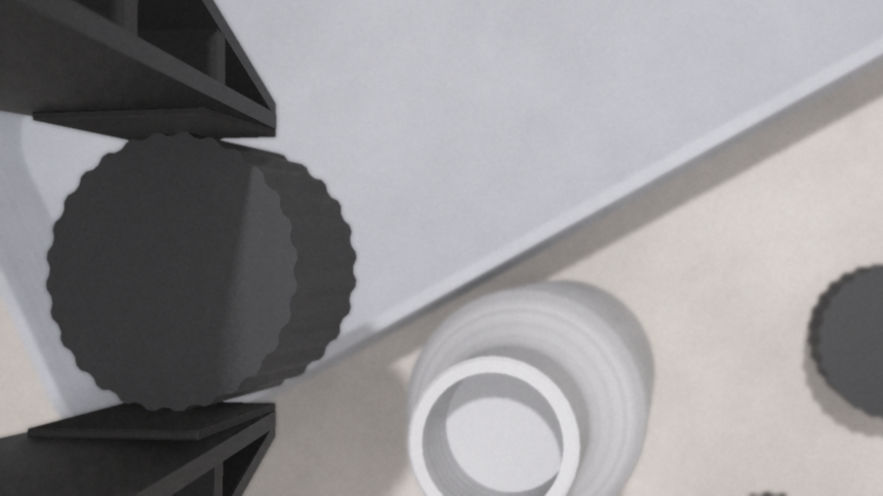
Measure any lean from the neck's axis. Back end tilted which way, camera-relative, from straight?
Away from the camera.
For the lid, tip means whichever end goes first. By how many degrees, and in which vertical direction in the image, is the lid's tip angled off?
2° down
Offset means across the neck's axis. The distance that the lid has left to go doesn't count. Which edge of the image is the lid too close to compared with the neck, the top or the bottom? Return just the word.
top
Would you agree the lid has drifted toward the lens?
No
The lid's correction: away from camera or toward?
Toward the camera.
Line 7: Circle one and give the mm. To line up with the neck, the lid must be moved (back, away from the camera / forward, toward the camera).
Forward, toward the camera, 19.2 mm
